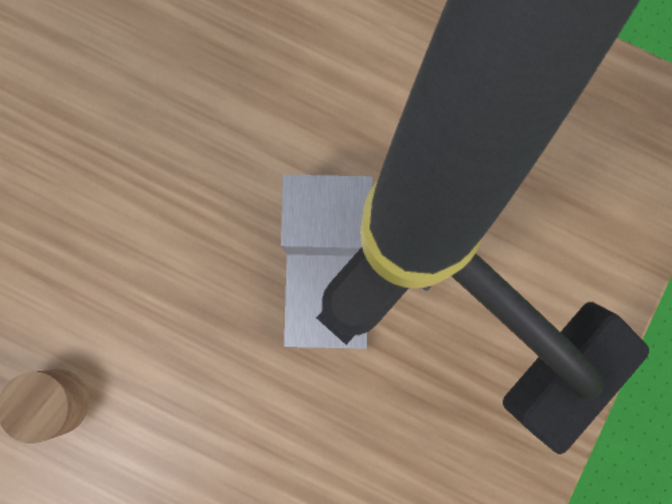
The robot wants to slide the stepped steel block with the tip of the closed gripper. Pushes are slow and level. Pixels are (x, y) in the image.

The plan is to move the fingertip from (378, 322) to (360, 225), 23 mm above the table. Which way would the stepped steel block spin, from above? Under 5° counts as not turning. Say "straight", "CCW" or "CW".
CCW

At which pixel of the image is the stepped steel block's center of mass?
(327, 236)
